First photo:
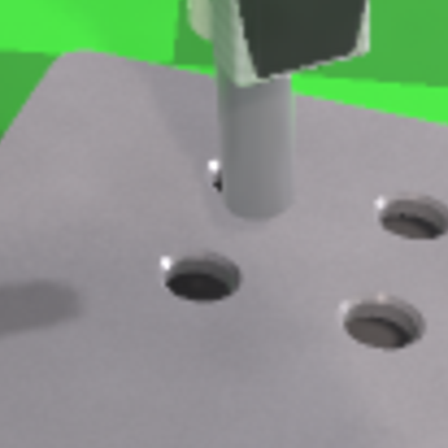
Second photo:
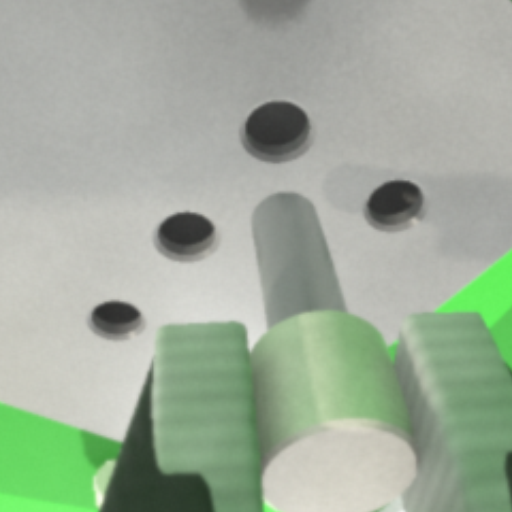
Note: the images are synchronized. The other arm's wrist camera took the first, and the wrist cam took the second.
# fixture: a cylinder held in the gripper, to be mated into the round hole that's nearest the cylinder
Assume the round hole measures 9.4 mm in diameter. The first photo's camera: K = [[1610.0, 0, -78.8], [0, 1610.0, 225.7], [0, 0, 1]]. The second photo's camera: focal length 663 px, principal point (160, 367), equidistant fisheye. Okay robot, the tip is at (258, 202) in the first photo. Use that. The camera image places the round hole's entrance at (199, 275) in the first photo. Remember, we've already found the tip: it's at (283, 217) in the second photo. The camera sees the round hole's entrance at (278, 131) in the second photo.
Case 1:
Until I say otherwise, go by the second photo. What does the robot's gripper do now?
Tilt the cylinder's back end 8 deg away from the camera, pivoting on its tip. Shift the cylinder 1.7 mm right and 6.7 mm toward the camera. Then slide it straight in.
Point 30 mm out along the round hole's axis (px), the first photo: (222, 87)
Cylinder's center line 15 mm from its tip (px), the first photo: (255, 110)
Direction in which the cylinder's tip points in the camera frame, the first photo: [0.16, 0.76, 0.63]
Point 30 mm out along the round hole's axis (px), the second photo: (308, 278)
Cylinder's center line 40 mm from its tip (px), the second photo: (333, 447)
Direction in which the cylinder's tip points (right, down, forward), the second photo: [0.02, -0.69, 0.72]
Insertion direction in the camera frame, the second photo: [0.02, -0.79, 0.61]
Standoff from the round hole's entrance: 11.2 mm
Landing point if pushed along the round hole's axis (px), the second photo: (274, 170)
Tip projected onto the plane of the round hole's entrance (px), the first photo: (248, 269)
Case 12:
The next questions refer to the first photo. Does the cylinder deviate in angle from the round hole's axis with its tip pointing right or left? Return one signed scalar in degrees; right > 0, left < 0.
8
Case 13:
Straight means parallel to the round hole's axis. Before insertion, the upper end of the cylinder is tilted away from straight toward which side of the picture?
Left
